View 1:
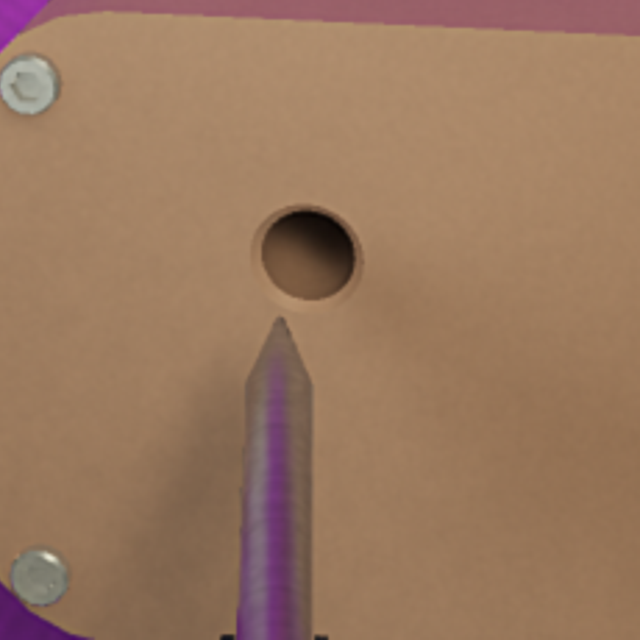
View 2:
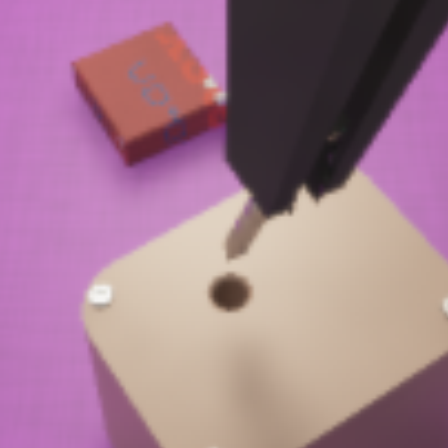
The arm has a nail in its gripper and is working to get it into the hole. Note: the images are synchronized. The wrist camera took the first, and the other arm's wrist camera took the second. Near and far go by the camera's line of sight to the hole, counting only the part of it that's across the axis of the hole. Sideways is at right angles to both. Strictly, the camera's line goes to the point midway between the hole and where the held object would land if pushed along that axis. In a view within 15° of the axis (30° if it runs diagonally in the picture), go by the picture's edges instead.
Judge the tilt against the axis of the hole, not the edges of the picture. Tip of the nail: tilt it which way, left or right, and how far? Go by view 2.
16° to the right
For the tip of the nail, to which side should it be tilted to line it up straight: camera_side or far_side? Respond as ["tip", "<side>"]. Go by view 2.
["tip", "camera_side"]
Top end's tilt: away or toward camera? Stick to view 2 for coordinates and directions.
toward
